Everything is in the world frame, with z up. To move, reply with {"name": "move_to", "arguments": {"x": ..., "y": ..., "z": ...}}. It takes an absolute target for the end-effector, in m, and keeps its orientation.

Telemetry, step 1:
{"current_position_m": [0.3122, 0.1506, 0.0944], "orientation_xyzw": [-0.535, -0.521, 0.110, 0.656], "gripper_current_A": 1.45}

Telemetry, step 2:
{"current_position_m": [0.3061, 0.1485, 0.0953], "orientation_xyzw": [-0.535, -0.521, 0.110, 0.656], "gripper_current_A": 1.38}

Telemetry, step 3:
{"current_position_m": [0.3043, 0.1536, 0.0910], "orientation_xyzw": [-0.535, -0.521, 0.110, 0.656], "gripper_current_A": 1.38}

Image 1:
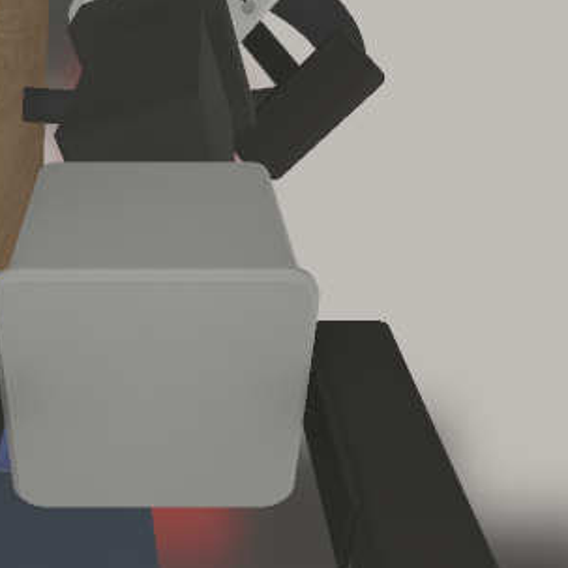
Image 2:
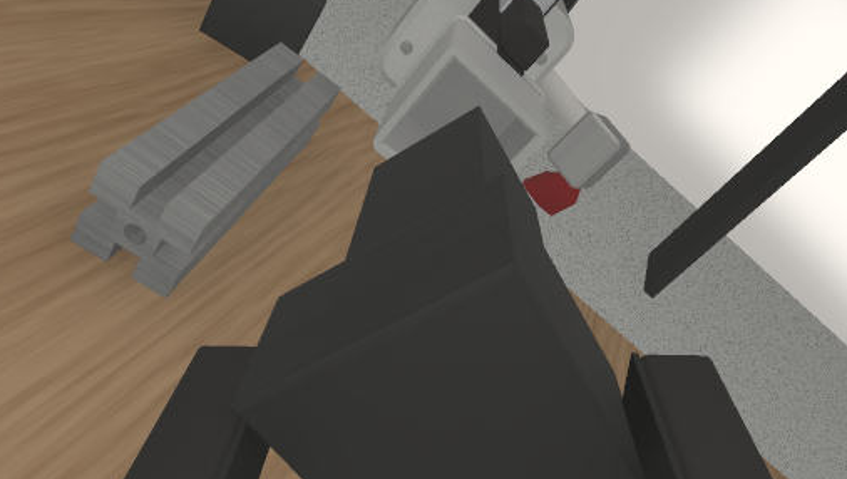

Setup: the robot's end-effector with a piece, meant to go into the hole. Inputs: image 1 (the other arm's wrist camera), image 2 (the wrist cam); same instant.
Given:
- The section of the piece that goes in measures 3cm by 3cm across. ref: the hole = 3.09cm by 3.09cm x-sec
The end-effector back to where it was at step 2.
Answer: {"name": "move_to", "arguments": {"x": 0.3061, "y": 0.1485, "z": 0.0953}}
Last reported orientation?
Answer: [-0.535, -0.521, 0.110, 0.656]
